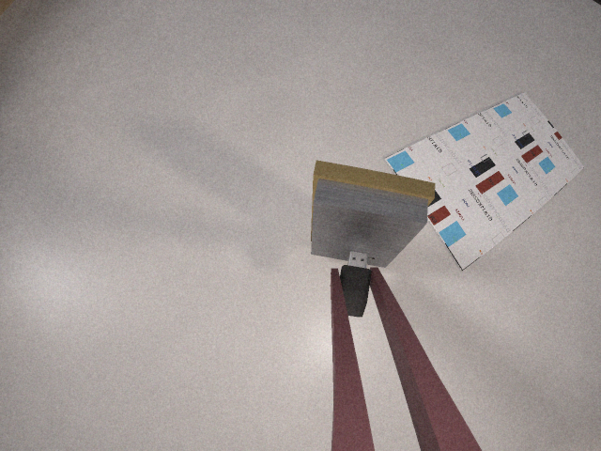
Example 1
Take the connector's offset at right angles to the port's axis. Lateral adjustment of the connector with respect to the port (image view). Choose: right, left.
Right
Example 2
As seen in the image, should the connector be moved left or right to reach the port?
Right
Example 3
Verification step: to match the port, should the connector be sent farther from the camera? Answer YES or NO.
YES
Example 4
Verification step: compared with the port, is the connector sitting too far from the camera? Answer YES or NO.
NO
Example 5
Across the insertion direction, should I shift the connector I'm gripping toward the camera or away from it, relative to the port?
I should shift it away from the camera.
